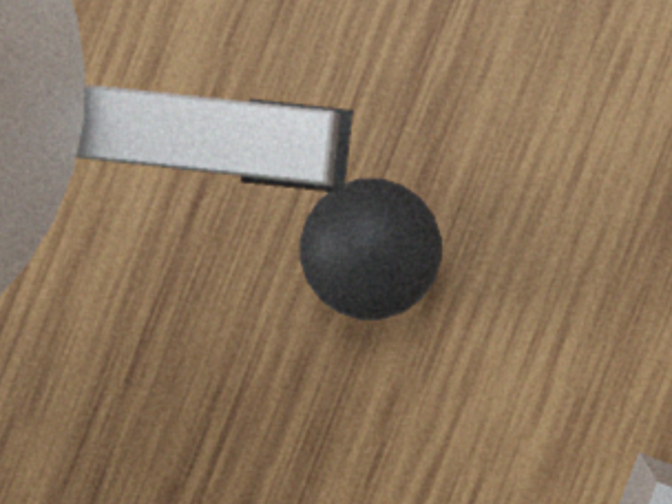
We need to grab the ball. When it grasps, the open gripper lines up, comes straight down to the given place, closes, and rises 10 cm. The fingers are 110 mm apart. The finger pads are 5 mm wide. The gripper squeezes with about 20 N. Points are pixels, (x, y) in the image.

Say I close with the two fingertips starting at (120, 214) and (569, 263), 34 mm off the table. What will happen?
It slips out of the fingers as they lift.
